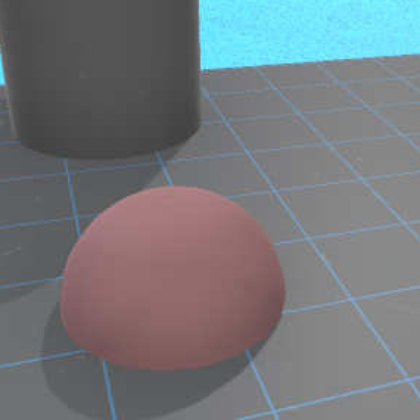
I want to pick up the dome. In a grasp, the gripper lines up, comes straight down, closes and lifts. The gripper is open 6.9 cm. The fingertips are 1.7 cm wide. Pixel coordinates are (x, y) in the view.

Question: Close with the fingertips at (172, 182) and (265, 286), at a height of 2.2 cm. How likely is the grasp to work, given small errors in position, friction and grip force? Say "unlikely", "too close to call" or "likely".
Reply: unlikely
